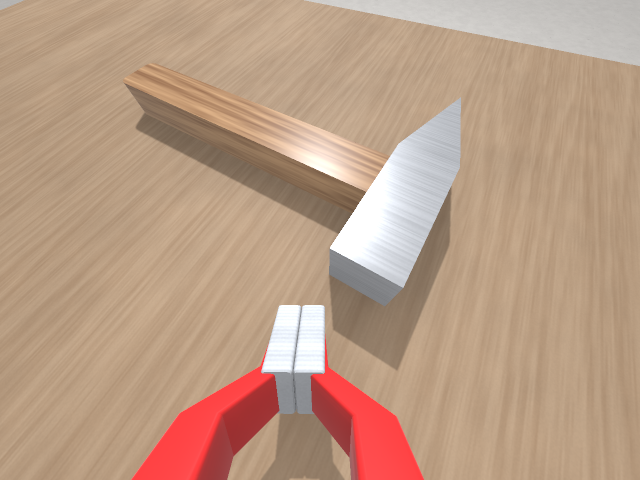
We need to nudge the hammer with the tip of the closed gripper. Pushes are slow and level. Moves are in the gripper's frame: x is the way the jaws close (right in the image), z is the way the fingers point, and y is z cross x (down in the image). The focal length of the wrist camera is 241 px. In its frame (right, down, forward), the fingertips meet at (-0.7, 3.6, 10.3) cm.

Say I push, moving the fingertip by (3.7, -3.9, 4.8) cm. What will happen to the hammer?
It slides along with almost no turn.
